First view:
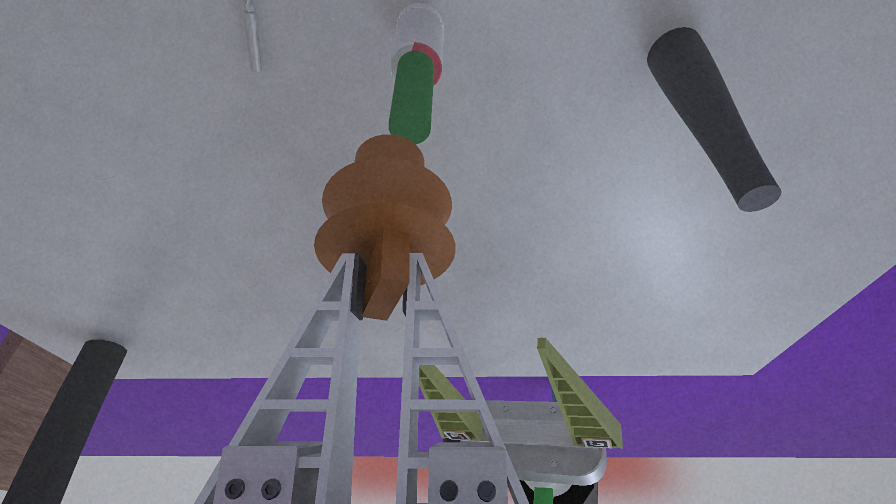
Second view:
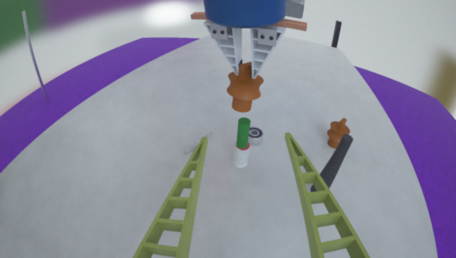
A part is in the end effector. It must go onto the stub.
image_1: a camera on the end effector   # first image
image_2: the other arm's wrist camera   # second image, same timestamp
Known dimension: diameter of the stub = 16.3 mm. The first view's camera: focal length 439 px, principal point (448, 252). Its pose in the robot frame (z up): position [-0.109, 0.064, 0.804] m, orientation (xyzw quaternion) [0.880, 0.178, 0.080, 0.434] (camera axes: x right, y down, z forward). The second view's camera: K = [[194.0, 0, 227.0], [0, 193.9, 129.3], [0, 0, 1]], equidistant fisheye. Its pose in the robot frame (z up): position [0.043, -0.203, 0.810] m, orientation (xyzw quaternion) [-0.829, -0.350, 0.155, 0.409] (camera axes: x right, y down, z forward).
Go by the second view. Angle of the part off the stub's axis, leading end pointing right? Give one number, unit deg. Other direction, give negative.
-3.9
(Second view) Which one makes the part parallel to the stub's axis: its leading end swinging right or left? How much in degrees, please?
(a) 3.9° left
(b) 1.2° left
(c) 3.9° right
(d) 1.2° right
c
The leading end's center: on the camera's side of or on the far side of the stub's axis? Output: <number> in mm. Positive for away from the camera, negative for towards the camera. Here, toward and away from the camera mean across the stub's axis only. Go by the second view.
1.3
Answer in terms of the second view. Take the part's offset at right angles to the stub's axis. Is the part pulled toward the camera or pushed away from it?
pushed
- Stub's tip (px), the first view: (409, 127)
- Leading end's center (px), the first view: (390, 162)
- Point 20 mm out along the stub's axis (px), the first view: (405, 162)
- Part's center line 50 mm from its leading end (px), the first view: (385, 277)
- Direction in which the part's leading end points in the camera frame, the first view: [-0.05, -0.78, 0.62]
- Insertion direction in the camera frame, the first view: [0.01, -0.79, 0.61]
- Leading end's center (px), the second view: (241, 107)
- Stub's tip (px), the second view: (244, 120)
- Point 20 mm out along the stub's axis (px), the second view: (245, 108)
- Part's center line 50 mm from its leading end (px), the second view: (247, 70)
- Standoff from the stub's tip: 19.7 mm
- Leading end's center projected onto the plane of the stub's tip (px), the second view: (240, 120)
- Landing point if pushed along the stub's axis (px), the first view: (394, 128)
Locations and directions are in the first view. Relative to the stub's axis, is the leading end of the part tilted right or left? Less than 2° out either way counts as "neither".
Left
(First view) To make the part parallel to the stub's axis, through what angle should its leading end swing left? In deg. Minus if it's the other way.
-3.6
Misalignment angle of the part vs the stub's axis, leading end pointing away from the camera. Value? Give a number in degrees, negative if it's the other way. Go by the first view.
1.4
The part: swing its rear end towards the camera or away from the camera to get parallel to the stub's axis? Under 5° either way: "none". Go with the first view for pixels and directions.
none
